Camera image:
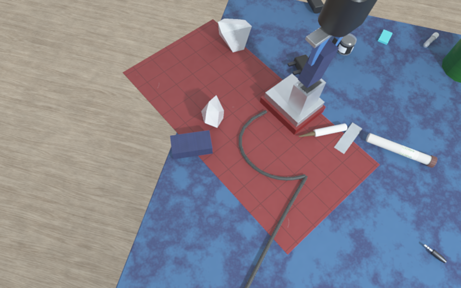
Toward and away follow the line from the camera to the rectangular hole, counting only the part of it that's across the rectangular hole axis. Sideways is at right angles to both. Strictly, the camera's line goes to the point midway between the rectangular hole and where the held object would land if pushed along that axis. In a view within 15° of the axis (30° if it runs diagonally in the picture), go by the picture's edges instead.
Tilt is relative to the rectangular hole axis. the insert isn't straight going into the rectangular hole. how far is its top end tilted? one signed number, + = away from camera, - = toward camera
+6°
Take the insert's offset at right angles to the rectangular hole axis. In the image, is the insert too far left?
Yes
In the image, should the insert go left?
No
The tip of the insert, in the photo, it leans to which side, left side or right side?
left
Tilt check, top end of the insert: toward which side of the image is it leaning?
Right
